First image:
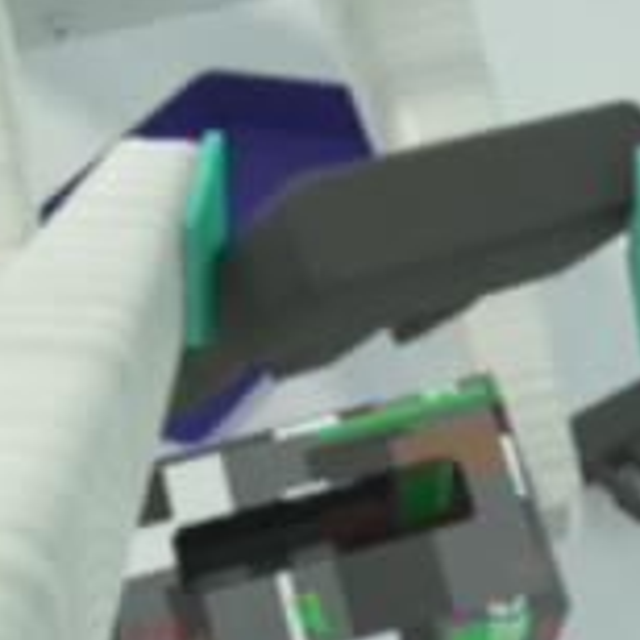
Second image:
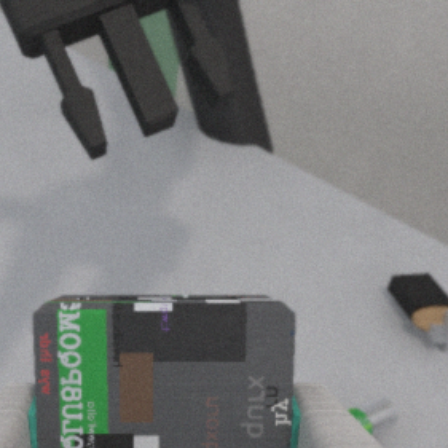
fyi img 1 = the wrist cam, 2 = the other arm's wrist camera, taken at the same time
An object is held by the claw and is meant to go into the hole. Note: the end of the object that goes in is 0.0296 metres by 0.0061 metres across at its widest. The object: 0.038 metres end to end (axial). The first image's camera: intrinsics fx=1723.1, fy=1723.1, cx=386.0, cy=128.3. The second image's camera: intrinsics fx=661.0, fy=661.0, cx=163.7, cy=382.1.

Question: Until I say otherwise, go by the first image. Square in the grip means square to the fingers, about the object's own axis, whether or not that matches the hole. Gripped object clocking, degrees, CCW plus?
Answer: +26°

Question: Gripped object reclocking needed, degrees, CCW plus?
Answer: -26°

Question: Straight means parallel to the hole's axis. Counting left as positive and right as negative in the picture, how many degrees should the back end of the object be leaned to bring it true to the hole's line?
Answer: 25°

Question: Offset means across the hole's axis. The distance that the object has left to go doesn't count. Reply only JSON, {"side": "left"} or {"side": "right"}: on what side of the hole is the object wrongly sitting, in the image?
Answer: {"side": "left"}

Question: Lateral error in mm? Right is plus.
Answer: -1.9 mm

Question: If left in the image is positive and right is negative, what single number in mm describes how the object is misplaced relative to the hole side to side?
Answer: +1.9 mm

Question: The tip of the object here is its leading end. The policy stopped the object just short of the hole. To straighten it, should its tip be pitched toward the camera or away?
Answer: Its tip should be pitched toward the camera.

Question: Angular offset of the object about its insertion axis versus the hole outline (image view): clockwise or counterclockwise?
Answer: counterclockwise

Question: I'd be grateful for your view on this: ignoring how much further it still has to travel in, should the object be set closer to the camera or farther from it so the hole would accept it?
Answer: closer

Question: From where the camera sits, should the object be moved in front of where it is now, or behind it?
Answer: in front
